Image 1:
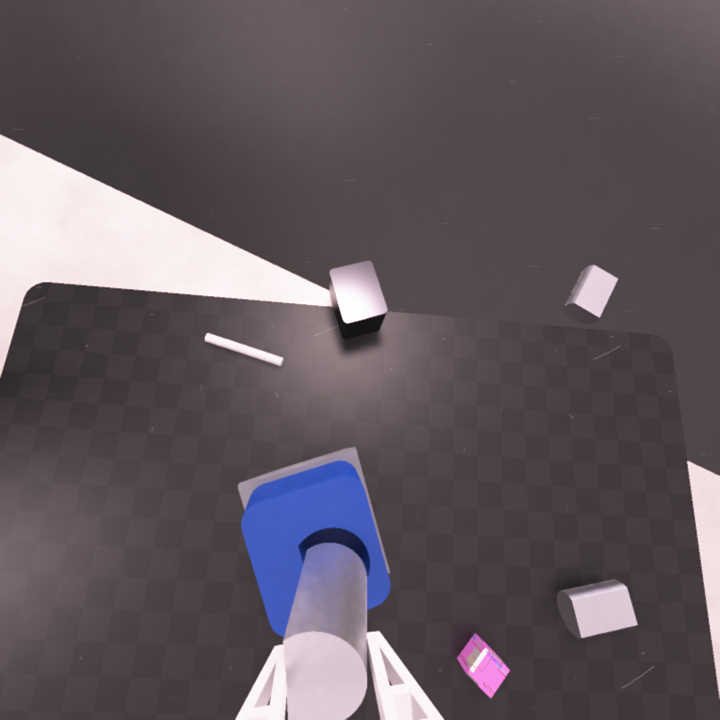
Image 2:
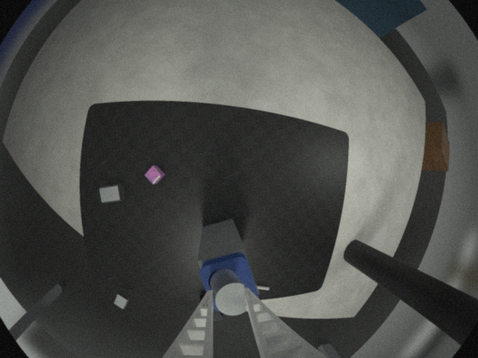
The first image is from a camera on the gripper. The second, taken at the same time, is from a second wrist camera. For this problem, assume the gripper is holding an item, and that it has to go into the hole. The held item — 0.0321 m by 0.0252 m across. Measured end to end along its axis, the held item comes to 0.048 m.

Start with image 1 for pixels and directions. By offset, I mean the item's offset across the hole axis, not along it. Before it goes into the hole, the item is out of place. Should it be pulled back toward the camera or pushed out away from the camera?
Pulled back

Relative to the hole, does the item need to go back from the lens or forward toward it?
Forward toward the lens, 1.6 mm.

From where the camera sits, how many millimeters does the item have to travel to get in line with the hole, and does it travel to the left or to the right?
0.9 mm, to the right

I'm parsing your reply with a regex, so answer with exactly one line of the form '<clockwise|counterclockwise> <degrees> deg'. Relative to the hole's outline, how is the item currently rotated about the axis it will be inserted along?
clockwise 12.6 deg

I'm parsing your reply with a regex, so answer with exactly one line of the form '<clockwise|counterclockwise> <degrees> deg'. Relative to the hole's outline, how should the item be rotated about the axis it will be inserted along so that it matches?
counterclockwise 12.6 deg

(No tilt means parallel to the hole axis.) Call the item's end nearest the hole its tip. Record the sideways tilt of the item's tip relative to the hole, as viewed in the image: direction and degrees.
Right, 9.7°

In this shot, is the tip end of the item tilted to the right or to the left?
It's tilted to the right.

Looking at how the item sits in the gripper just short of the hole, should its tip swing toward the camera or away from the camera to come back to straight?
Its tip should swing 2.4° away from the camera.

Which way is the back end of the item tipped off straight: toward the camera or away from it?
The back end is tipped away from the camera.

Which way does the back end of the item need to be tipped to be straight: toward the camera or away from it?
The back end needs to be tipped toward the camera.
